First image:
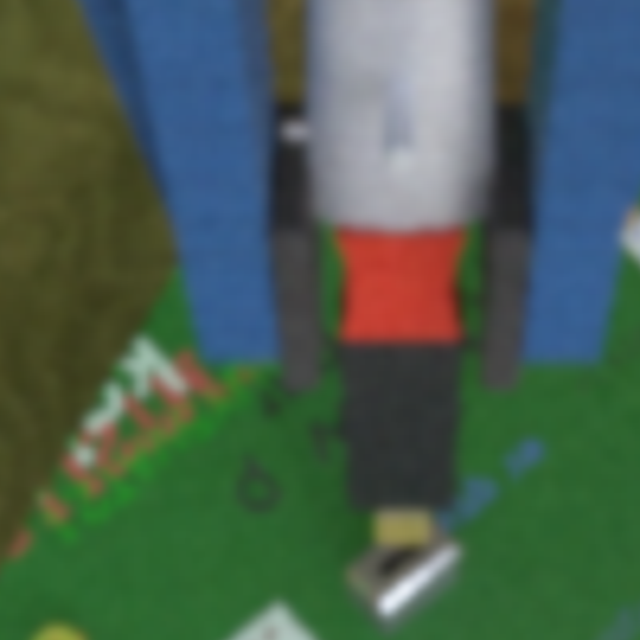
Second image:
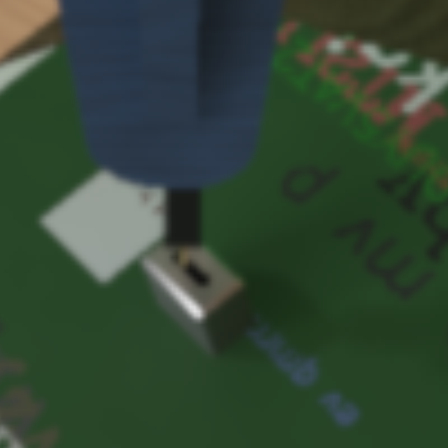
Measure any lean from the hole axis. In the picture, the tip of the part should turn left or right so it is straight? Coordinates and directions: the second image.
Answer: right
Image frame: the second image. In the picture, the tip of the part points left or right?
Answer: left
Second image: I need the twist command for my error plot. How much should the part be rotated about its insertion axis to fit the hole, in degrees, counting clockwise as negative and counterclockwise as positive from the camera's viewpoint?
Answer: 40°
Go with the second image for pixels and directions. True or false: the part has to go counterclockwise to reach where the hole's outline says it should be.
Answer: True.
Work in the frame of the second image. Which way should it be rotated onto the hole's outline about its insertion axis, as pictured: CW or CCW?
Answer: CCW
